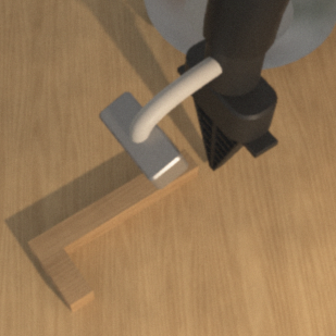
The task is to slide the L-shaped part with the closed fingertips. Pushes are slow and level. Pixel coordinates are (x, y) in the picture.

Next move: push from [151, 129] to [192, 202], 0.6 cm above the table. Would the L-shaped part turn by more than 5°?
Yes

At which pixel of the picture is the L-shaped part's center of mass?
[106, 223]

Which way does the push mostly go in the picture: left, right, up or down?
down
